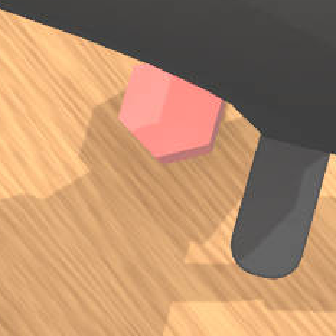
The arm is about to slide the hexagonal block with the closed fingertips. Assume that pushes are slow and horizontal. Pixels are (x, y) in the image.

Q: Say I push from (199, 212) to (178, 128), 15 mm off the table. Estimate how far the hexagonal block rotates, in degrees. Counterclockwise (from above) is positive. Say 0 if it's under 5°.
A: 0
